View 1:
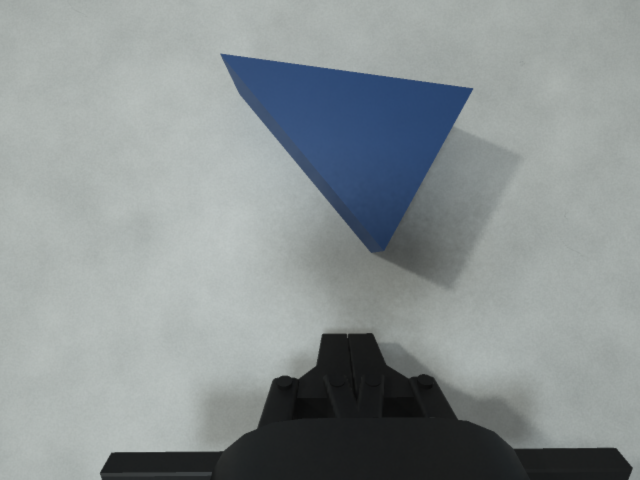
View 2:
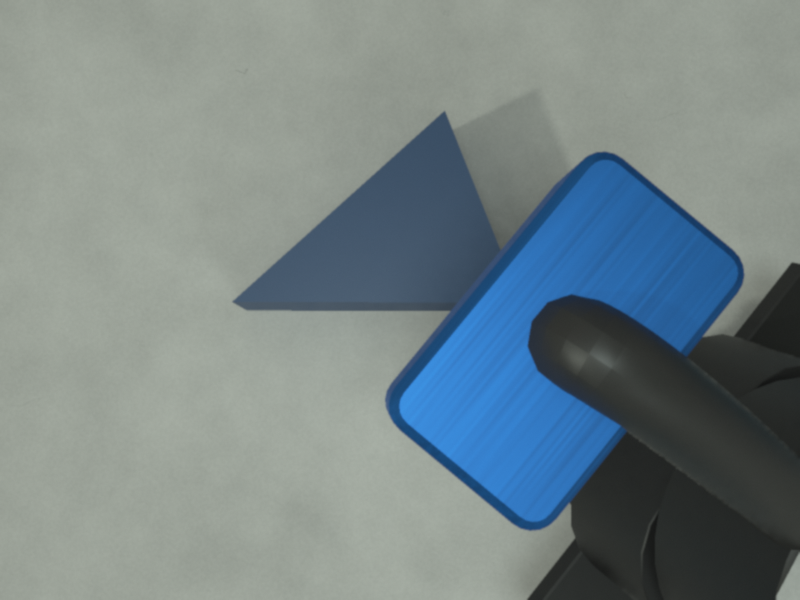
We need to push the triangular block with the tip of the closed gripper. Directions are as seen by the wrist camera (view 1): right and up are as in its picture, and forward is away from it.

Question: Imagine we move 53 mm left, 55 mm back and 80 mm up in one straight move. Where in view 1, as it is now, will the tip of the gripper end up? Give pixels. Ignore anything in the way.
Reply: (124, 56)

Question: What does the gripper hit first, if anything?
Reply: Nothing

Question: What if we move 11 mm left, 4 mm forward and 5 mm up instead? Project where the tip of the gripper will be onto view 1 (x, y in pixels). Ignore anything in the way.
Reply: (315, 332)
